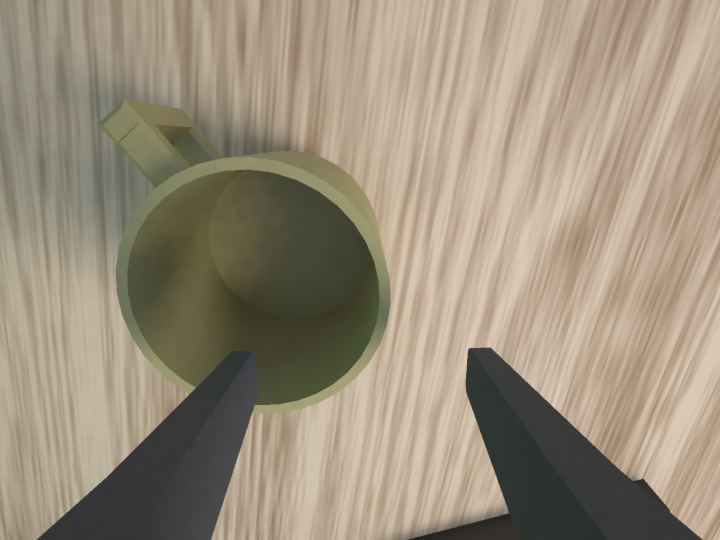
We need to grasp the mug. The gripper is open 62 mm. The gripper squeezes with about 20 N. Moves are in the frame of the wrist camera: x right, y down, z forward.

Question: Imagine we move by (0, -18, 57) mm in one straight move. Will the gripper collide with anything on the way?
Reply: No.
